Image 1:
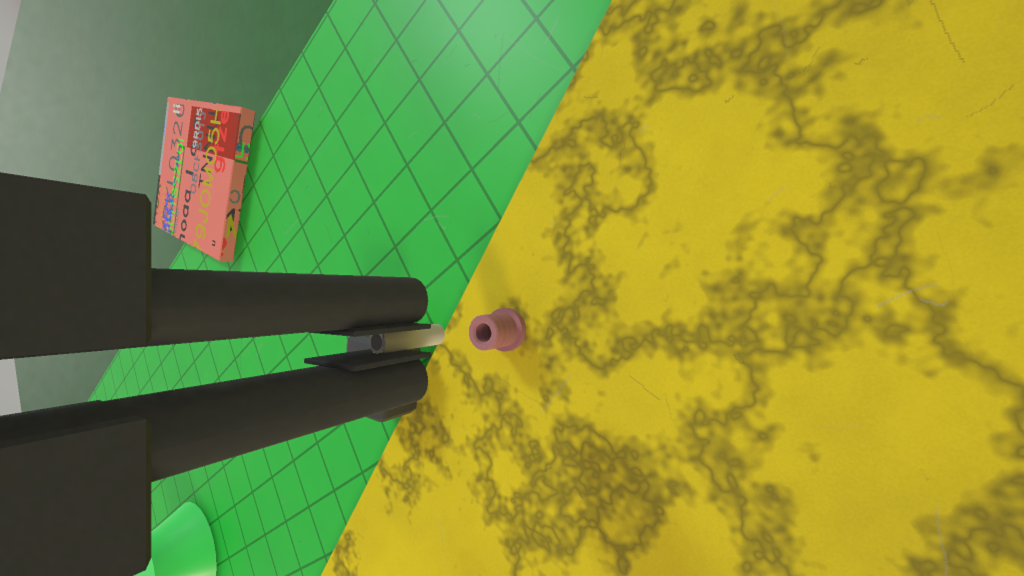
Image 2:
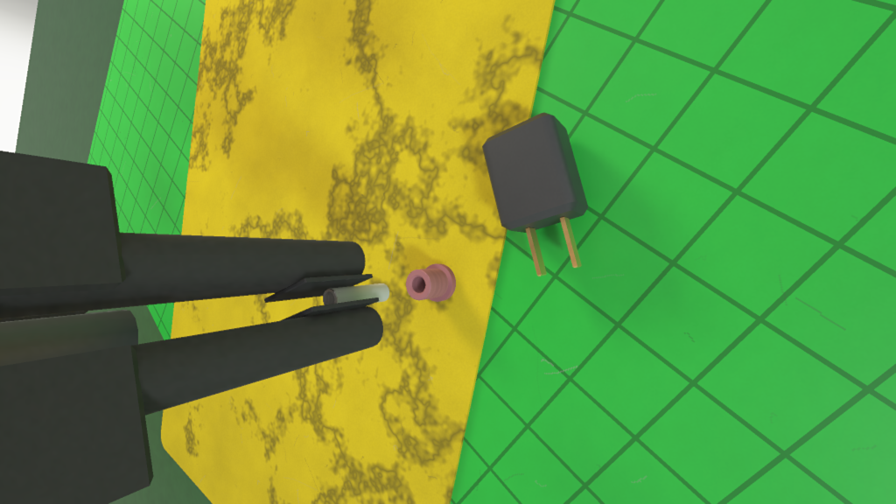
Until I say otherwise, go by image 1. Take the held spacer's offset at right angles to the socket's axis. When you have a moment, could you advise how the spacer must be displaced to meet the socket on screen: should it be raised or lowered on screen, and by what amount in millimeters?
Lowered, 1.6 mm
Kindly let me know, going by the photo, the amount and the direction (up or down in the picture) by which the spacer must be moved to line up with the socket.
Down, 1.6 mm
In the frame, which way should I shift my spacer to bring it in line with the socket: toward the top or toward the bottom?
bottom
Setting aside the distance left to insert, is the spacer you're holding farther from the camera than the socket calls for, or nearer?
Farther
